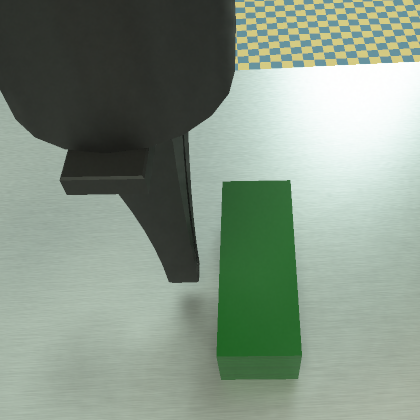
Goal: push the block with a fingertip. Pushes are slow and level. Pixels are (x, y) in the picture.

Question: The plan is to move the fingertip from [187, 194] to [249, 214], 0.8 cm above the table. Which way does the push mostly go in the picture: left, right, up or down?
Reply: right

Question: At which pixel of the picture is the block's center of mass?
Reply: [257, 274]

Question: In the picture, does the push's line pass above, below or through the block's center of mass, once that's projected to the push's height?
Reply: Above it

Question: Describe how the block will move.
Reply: It slides, and turns clockwise by about 20° (seen from above).
